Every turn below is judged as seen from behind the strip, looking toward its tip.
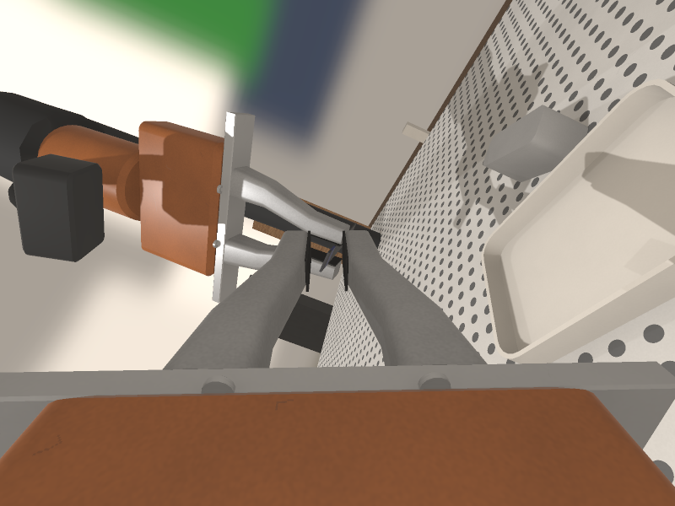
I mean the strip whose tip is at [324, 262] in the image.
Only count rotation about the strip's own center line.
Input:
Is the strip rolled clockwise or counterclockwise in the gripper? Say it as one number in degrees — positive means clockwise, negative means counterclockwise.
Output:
-11
